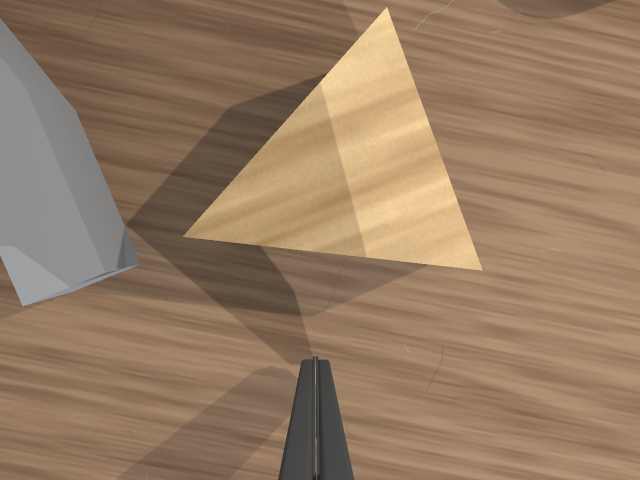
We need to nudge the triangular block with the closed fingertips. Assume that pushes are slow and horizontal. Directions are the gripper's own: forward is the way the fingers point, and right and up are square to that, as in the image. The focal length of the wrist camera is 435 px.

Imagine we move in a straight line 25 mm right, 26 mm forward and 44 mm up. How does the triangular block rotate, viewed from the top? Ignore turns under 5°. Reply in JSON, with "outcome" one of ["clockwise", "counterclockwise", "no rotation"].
{"outcome": "counterclockwise"}
